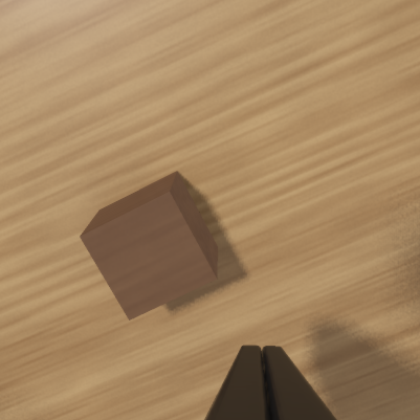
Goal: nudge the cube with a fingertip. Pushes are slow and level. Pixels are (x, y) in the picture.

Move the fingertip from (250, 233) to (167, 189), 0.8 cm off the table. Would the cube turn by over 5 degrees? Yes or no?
Yes
